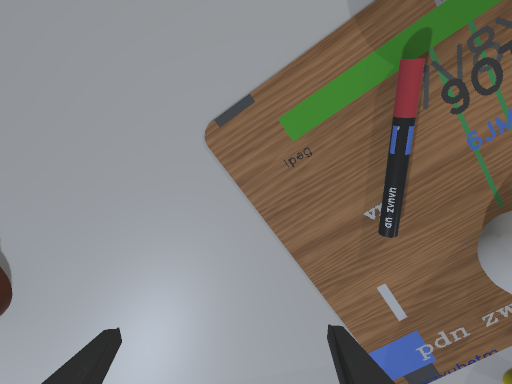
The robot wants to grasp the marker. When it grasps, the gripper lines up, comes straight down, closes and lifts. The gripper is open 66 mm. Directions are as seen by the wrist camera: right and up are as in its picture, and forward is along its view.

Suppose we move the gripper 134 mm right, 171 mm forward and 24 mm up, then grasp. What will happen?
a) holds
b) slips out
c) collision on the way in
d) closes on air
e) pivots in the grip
a

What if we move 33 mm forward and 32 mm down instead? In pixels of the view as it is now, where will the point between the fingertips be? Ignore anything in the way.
[232, 373]

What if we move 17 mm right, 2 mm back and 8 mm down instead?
[276, 359]

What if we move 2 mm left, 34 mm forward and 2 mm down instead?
[227, 302]

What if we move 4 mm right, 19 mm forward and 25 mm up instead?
[239, 243]

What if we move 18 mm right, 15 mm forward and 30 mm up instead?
[278, 233]
